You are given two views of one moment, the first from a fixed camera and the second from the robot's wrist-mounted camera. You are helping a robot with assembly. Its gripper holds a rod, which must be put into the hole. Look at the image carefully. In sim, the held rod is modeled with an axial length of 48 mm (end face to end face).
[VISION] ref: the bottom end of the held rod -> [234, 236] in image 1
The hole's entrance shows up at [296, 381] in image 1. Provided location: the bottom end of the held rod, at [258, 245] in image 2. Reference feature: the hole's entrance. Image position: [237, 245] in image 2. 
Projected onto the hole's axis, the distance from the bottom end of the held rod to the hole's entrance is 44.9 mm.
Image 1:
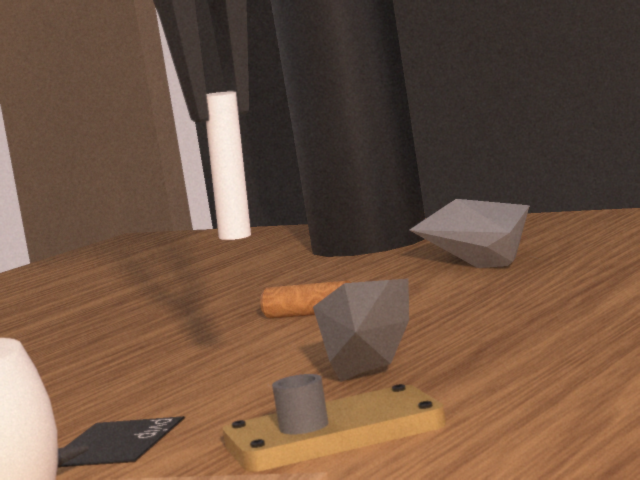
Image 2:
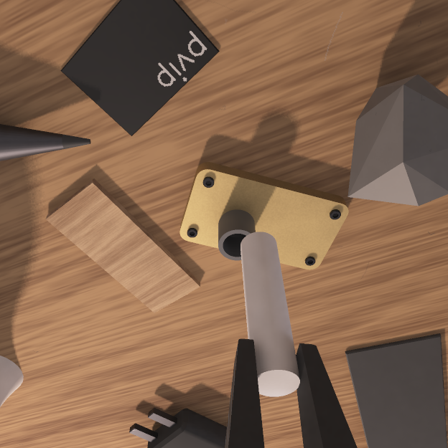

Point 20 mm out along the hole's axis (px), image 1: [287, 320]
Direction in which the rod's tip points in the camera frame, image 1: [0.09, 0.97, 0.20]
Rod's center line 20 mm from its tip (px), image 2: [264, 294]
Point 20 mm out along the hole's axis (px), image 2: [238, 276]
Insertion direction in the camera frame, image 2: [0.04, -0.62, 0.78]
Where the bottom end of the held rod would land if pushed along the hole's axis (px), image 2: [250, 173]
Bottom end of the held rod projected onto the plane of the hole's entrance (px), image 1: [256, 365]

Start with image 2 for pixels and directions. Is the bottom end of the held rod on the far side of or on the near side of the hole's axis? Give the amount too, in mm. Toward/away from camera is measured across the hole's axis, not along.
Near side, 32.8 mm

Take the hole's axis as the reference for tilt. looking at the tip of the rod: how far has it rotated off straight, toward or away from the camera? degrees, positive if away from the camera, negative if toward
-4°

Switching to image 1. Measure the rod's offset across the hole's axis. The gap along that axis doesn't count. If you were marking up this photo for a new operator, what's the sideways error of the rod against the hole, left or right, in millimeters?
Left, 12.3 mm

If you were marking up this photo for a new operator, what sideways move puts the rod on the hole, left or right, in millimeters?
Right, 12.3 mm
